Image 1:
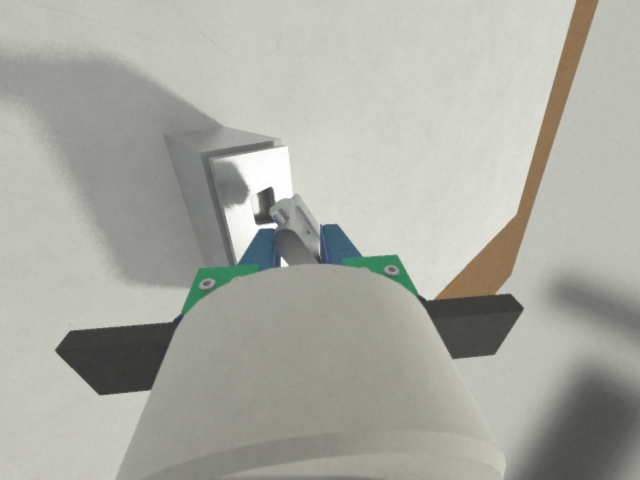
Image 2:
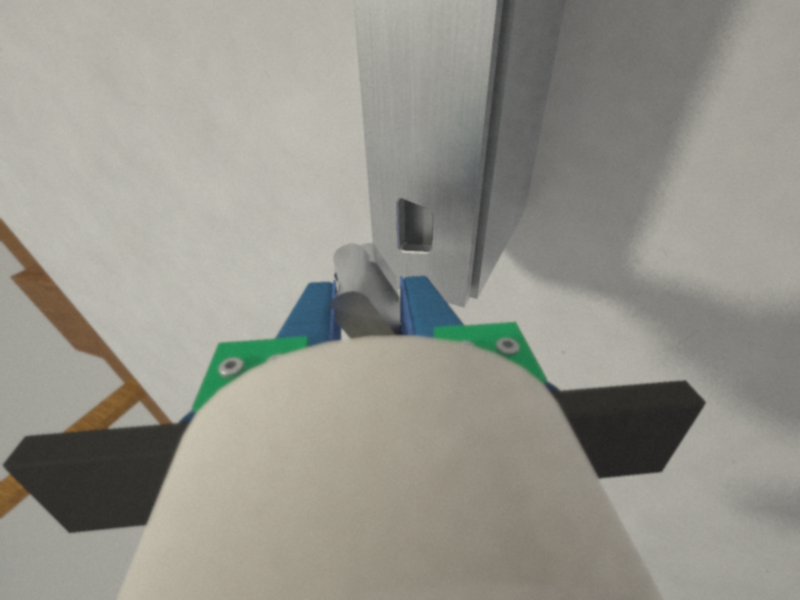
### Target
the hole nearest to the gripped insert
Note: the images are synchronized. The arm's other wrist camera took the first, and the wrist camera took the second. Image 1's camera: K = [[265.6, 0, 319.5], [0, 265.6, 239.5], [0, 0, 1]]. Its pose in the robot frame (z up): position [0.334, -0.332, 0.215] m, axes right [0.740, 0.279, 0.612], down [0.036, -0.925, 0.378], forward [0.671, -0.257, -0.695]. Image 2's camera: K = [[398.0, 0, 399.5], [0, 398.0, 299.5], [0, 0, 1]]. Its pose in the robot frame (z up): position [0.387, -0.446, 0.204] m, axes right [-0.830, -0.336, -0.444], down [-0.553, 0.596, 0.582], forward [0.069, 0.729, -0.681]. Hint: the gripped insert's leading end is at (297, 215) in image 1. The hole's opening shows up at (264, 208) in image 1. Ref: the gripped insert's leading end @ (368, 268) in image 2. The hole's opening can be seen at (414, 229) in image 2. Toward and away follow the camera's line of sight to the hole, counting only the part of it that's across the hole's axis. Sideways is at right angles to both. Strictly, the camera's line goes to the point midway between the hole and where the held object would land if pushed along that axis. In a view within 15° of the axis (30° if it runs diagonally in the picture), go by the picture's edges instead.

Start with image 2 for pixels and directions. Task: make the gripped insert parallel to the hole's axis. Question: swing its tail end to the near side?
No

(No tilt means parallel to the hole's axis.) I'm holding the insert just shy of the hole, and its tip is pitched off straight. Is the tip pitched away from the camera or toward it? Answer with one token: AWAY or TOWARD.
AWAY

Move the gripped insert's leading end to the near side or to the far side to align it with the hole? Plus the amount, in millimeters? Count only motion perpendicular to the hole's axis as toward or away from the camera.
Near side, 5 mm

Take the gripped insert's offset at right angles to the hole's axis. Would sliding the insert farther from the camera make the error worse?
Yes

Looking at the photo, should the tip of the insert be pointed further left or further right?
It should be pointed further right.

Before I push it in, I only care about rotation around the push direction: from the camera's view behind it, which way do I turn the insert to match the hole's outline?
Clockwise

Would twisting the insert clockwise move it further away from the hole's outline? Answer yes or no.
No

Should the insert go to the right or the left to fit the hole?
It should go to the right.

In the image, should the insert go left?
No
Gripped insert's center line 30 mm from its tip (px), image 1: (299, 254)
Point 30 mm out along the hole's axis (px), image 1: (295, 227)
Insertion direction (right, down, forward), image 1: [-0.61, -0.38, 0.70]
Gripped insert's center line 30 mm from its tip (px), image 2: (372, 327)
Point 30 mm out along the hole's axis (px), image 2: (372, 275)
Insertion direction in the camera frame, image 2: [0.44, -0.58, 0.68]
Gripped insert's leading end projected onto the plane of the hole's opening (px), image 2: (401, 233)
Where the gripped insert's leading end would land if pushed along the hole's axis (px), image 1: (272, 200)

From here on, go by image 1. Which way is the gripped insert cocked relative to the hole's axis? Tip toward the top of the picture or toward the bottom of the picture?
Up

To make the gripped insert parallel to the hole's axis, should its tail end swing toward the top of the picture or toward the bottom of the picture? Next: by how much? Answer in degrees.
Up, 25.2°
